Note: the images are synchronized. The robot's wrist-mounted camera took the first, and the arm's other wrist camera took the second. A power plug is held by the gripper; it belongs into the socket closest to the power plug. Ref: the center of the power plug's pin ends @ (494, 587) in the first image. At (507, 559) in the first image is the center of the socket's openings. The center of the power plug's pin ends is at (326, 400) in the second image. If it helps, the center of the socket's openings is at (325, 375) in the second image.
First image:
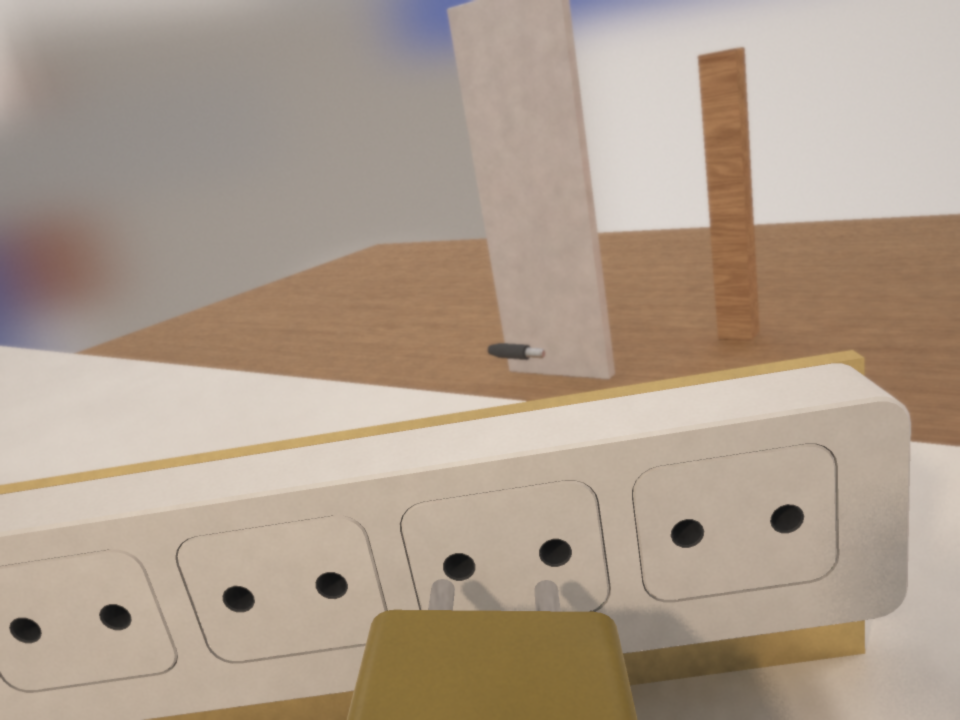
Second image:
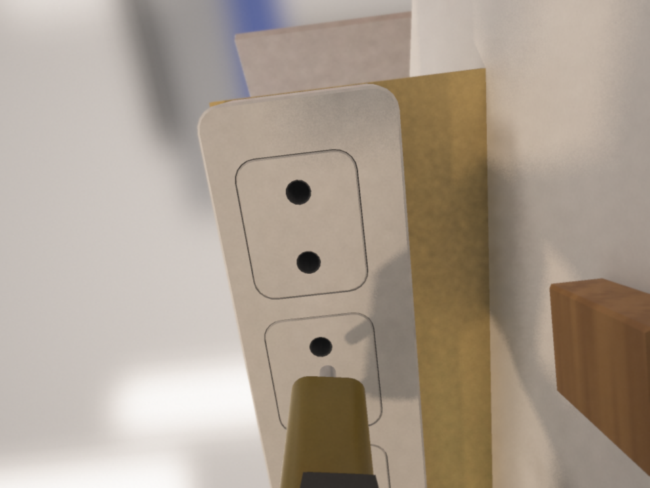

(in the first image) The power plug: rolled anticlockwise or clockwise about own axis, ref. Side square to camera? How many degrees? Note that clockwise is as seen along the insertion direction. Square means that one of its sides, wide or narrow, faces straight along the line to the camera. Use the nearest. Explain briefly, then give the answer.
Across its tip, its midline runs from (431, 587) to (557, 588)
Square to the camera, that would run from (431, 586) to (557, 588)
So it's rolled about 1° anticlockwise
So: anticlockwise, 1 degree
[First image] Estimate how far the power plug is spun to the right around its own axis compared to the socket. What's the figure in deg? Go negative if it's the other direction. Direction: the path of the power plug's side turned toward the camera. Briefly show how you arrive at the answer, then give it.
Across its tip, its midline runs from (431, 587) to (557, 588)
Matched to the socket, that would run from (433, 596) to (556, 579)
So it's rolled about 10° to the right
So: 10
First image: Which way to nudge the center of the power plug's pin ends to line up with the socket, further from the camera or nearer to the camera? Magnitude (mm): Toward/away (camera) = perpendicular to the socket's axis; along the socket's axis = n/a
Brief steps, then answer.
The first image: tip at (494, 587), socket at (507, 559)
The second image: tip at (326, 400), socket at (325, 375)
Let g be the gap along the axis, d the offset away from the first image's camera, and s the offset to the right in the first image
s ≈ -2.5 mm
In the first image it looks 4.9 mm out along the axis: 0.57 g + 0.82 d + 0.01 s = 4.9
In the second image it looks 0.4 mm across the axis (right is positive): 1.0 d = 0.4
Solving: g = 8.1 mm, d = 0.4 mm
So: nearer, 0.4 mm
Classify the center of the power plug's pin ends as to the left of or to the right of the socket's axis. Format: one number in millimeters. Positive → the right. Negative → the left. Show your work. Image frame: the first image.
Tip at (494, 587), socket at (507, 559)
Gap along the axis ≈ 8.0 mm
Pushed straight in, it lands at (494, 562)
Its miss has a component of 12.8 px to the left
Scale that way ≈ 5.13 px/mm
Offset = 12.8 / 5.13 = 2.5 mm
So: -2.5
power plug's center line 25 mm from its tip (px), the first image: (492, 691)
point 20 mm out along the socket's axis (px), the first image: (509, 630)
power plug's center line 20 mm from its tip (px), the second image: (325, 455)
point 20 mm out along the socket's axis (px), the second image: (324, 422)
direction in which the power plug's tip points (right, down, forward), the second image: [0.00, -0.34, 0.94]
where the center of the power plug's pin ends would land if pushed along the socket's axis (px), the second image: (326, 383)
